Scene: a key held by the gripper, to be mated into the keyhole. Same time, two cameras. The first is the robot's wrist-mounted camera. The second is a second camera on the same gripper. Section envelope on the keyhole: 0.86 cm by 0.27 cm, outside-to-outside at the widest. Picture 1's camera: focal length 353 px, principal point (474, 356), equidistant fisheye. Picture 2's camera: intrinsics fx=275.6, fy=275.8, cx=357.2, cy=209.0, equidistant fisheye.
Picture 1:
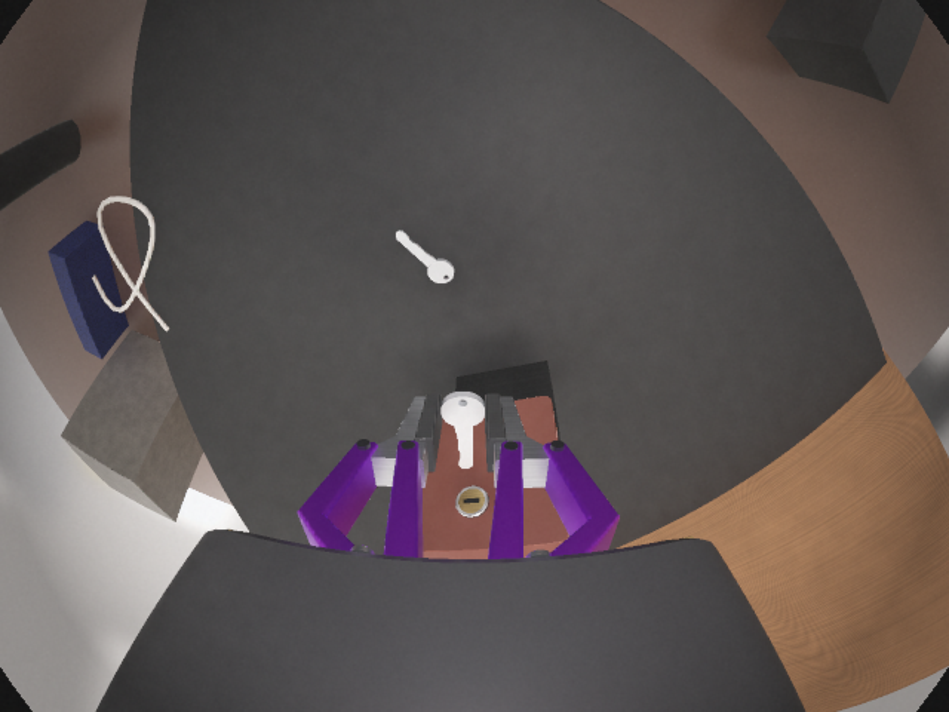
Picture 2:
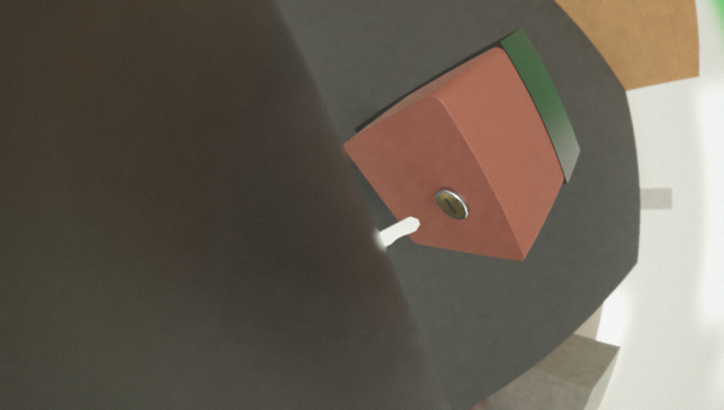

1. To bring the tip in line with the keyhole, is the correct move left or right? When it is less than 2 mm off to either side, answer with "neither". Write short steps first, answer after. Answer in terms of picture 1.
Tip at (465, 467), keyhole at (471, 500)
Gap along the axis ≈ 10.9 mm
Pushed straight in, it lands at (471, 476)
Its miss has a component of 0.4 px left
Scale that way ≈ 1.85 px/mm
Offset = 0.4 / 1.85 = 0.2 mm
=> neither

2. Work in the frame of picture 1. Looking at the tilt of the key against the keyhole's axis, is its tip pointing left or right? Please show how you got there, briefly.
Tip at (465, 467)
50 mm back along its center line: (462, 397)
If it were straight, that would be at (428, 410)
The difference has a component of 32.3 px right
At about 2.36 px/mm, that's 32.3 / 2.36 = 13.7 mm
Its back end leans asin(13.7 / 50) = 16° that way, so its tip points left
=> left

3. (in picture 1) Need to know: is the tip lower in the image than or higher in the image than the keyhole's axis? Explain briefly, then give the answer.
Tip at (465, 467), keyhole at (471, 500)
Gap along the axis ≈ 10.9 mm
Pushed straight in, it lands at (471, 476)
Its miss has a component of 24.6 px up in the image
Scale that way ≈ 1.71 px/mm
Offset = 24.6 / 1.71 = 14.4 mm
=> higher

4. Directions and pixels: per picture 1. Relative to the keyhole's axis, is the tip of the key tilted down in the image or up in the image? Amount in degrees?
7° down

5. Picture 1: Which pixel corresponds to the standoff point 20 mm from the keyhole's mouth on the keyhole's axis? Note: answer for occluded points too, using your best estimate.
(459, 485)

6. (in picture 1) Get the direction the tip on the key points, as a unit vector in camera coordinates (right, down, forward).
[0.00, 0.79, 0.61]

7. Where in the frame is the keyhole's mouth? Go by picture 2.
(450, 205)

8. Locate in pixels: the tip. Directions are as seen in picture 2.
(417, 221)

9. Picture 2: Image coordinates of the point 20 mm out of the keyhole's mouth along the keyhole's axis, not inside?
(423, 236)

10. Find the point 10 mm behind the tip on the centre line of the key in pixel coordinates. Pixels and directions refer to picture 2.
(400, 231)

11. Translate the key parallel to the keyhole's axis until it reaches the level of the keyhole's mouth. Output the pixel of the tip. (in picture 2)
(431, 206)

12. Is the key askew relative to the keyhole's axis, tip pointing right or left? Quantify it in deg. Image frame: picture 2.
17° right

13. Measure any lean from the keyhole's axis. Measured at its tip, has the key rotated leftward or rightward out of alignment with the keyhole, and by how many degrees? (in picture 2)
Rightward, 17°

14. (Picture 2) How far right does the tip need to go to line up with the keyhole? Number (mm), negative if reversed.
6.5

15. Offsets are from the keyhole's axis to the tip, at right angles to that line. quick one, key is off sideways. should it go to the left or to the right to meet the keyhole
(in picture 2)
to the right
